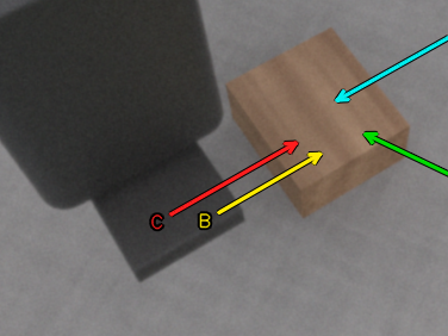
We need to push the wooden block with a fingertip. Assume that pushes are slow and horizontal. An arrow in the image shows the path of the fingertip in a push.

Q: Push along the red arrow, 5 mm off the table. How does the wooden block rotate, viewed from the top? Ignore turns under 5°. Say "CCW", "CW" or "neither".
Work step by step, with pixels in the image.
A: The push goes from (171, 214) to (295, 143).
In the image, it goes mostly right.
The center of mass is at (317, 121). Projected to the push's height, it's at (317, 130).
The push's line passes through the center of mass.
Pushing right, through the center of mass, slides it with almost no turn.
Answer: neither
